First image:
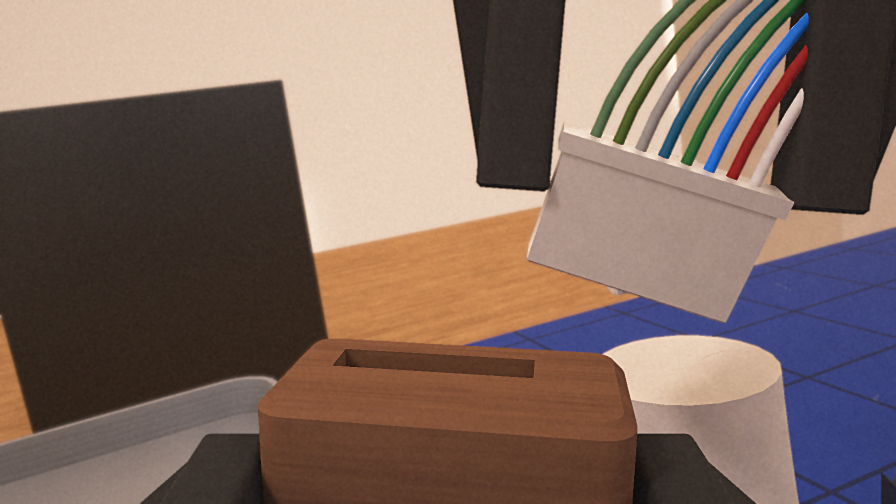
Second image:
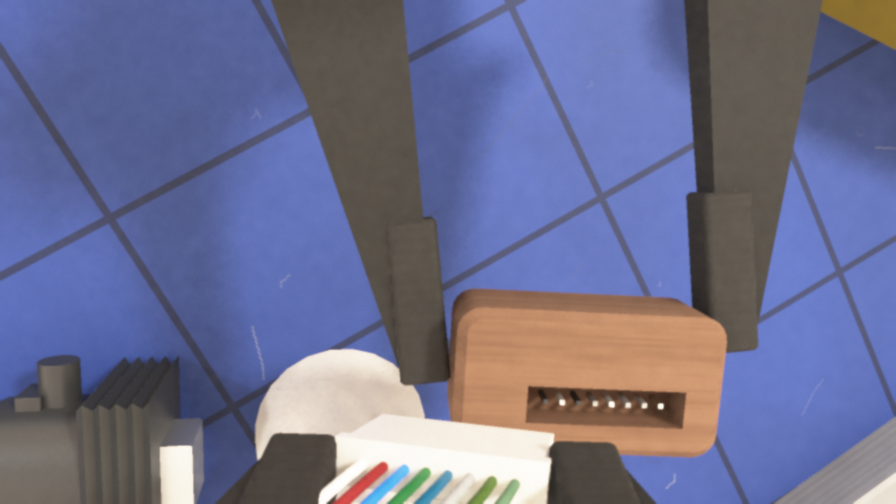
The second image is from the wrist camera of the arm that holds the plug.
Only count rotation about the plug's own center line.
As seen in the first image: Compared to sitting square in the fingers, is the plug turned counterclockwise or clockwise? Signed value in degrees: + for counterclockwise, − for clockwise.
-2.0
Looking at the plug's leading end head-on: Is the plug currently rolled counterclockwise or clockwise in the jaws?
counterclockwise
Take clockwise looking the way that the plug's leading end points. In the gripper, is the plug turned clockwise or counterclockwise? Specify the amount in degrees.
clockwise, 2.0°
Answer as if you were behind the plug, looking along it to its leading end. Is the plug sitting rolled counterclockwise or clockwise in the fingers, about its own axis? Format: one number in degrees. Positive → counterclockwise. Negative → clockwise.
-2.0
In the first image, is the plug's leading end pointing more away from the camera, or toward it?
away
